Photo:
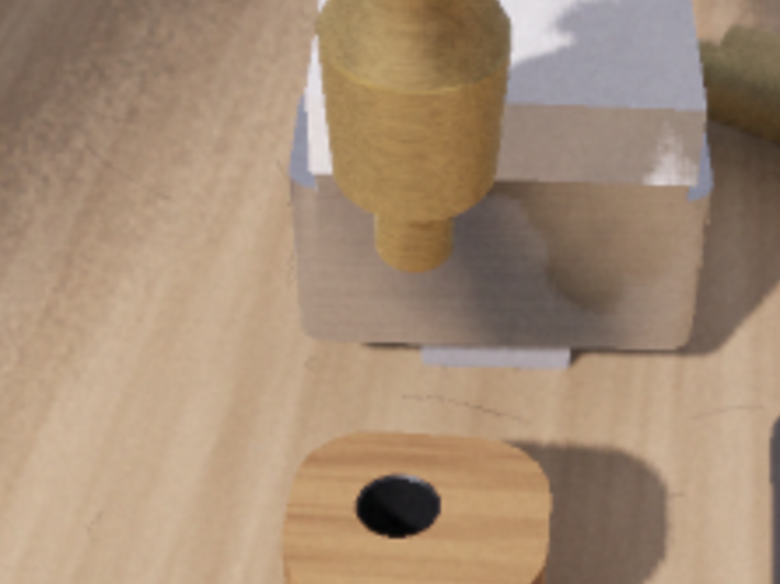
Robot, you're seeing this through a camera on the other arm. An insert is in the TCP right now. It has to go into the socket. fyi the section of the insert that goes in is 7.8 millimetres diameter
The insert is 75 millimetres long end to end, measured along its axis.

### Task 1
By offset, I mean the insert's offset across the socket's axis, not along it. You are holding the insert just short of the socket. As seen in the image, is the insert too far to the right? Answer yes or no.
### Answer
Yes
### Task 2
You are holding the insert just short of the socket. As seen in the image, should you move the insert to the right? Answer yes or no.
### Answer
No
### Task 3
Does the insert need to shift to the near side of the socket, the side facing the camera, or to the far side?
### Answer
near
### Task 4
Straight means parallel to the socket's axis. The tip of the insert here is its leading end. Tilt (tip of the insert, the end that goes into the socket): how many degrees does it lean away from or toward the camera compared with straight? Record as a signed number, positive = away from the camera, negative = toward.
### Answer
6°
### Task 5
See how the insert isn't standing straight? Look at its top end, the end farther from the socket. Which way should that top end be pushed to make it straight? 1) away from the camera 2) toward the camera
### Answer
1
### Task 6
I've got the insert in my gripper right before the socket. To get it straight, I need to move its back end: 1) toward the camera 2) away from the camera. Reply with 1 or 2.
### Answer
2
